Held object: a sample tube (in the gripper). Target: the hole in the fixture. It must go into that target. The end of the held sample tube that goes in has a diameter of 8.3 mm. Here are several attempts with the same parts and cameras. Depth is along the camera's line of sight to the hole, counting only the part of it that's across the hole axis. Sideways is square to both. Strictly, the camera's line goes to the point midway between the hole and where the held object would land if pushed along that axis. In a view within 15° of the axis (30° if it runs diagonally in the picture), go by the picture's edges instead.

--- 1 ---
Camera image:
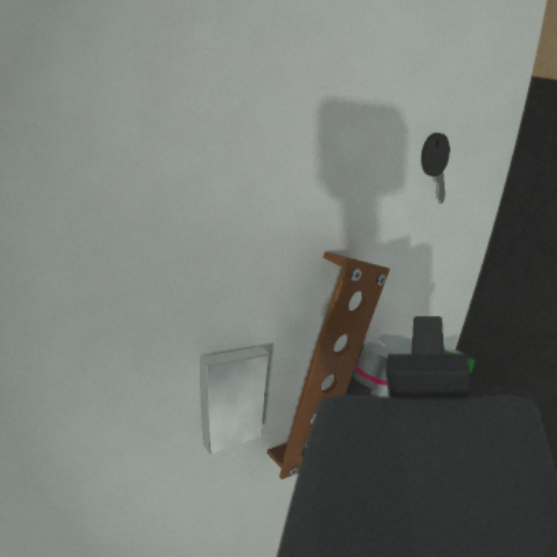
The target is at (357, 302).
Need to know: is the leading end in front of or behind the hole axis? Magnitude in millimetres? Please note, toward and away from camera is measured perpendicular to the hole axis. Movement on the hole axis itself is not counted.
9.7 mm behind
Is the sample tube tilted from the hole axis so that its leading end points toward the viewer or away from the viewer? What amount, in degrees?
19° toward

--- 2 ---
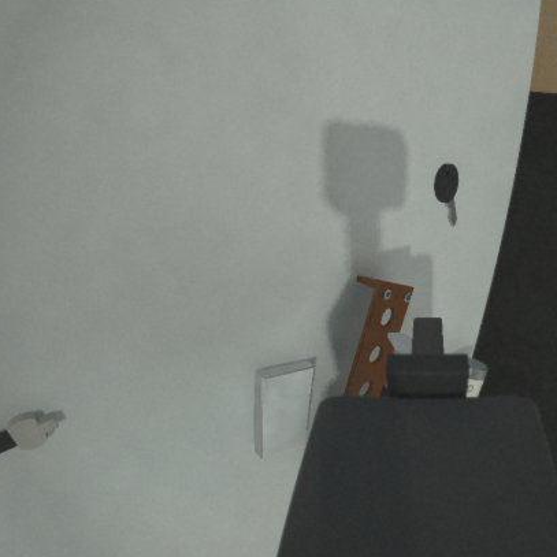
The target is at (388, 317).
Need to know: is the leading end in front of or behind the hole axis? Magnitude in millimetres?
6.6 mm in front
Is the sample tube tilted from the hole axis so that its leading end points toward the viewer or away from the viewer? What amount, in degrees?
5° away
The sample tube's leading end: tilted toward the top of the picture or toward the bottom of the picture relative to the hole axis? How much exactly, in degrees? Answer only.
5° up

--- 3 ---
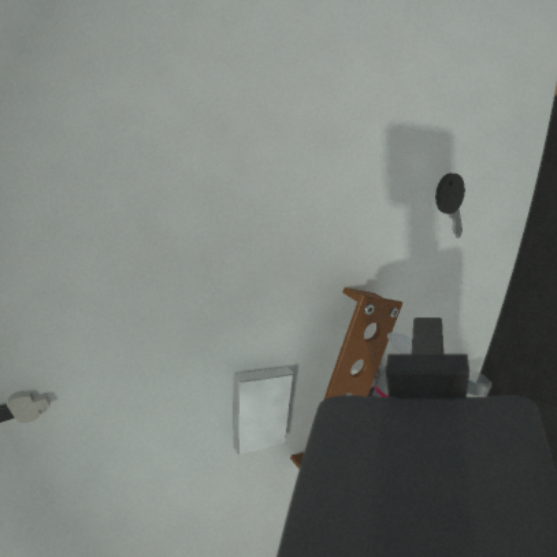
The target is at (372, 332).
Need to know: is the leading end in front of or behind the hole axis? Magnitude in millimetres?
2.3 mm in front
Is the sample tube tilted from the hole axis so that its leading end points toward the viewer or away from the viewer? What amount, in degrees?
0°
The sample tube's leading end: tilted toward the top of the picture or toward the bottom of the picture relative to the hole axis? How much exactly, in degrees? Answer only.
1° down

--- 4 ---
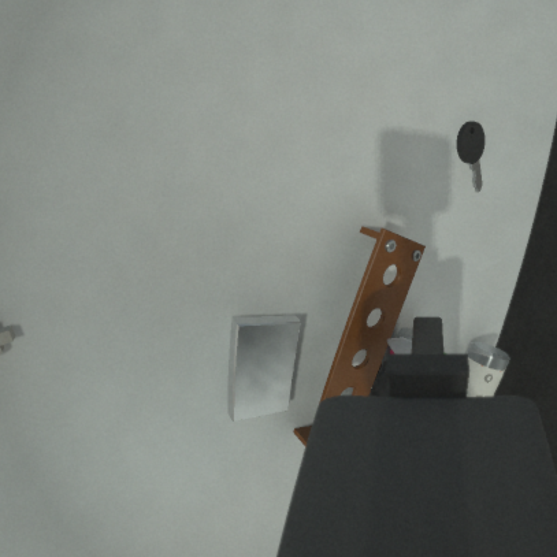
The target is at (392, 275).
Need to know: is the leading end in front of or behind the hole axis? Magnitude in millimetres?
17.2 mm behind
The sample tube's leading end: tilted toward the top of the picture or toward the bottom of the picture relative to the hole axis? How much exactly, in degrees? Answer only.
6° down

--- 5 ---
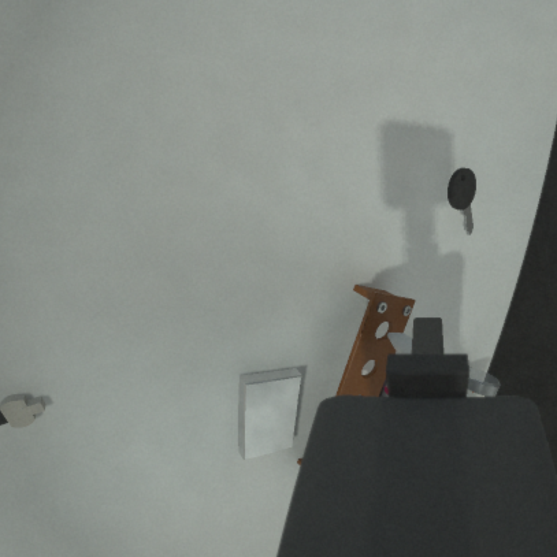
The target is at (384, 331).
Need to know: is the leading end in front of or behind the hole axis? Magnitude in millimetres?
0.0 mm
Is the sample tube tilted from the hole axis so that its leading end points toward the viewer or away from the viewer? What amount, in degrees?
0°
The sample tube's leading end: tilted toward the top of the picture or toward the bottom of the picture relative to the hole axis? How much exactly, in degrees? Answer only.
0°

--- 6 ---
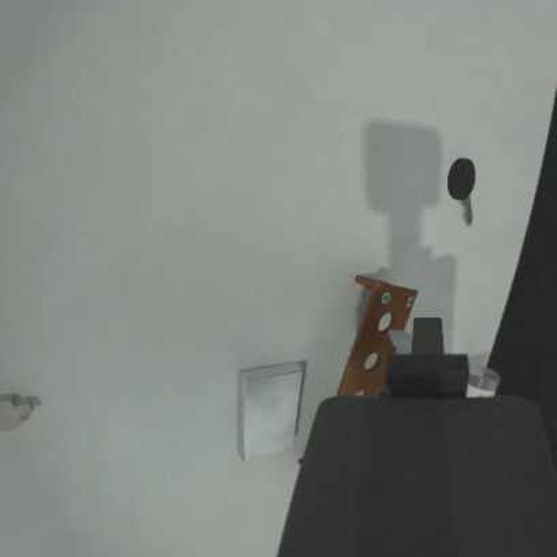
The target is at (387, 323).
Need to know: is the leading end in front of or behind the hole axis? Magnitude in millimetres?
2.9 mm behind
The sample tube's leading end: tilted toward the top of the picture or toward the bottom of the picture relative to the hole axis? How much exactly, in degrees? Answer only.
4° up

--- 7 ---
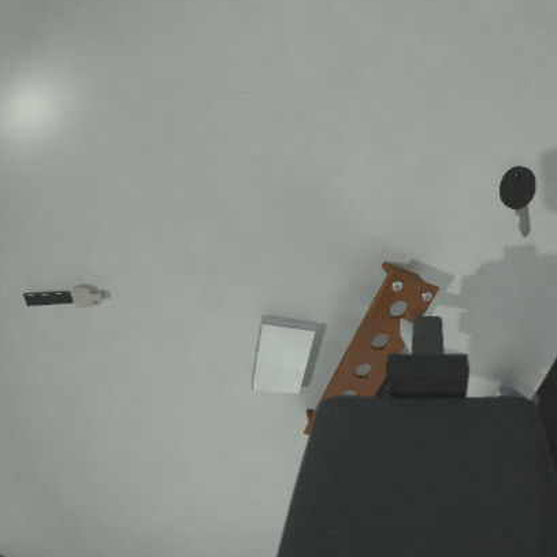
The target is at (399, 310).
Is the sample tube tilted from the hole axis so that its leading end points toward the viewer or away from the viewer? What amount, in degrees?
6° toward

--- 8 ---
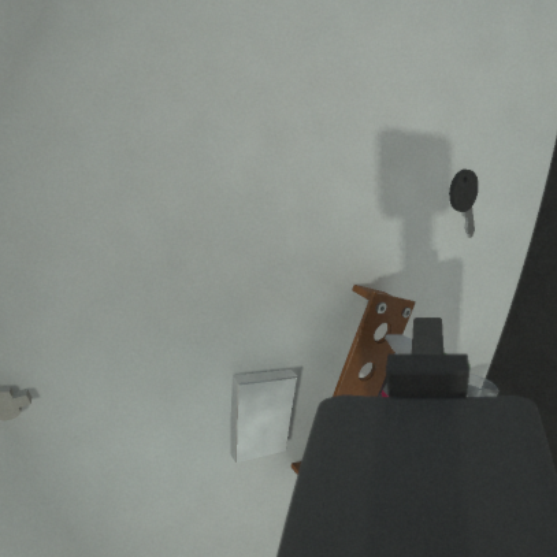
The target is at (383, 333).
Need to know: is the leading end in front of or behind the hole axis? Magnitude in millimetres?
2.4 mm behind
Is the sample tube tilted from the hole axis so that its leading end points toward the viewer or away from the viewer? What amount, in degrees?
3° toward
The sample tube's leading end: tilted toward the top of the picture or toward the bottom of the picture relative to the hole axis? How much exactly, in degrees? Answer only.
4° down
